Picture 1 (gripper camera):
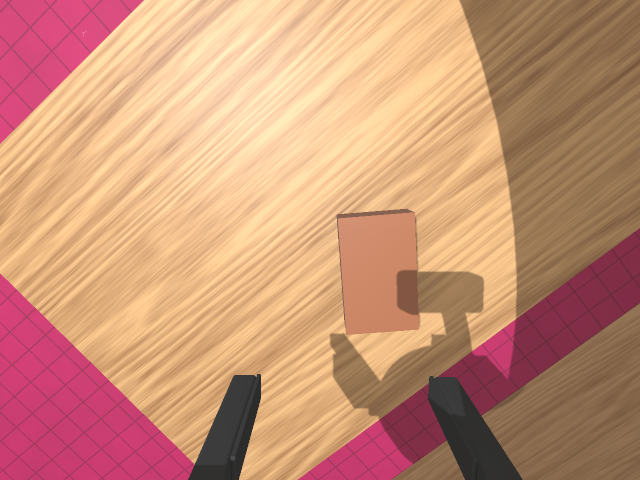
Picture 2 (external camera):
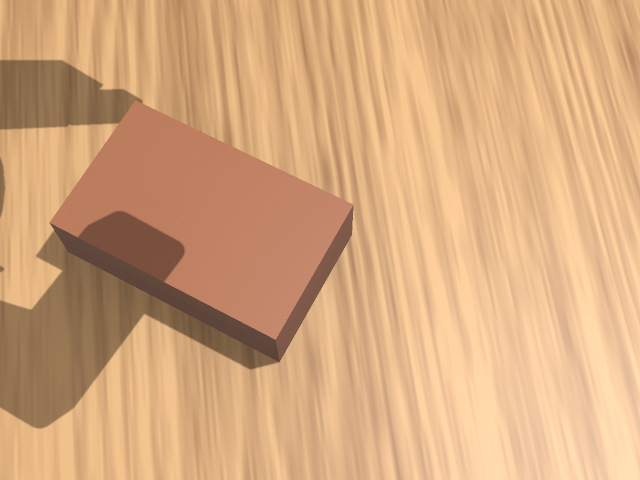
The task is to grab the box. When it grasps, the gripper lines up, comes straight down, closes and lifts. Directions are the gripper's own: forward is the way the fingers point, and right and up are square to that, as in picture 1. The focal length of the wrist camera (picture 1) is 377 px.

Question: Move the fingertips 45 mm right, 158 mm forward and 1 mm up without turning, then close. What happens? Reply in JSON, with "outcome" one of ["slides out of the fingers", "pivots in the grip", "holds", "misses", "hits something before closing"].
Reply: {"outcome": "hits something before closing"}
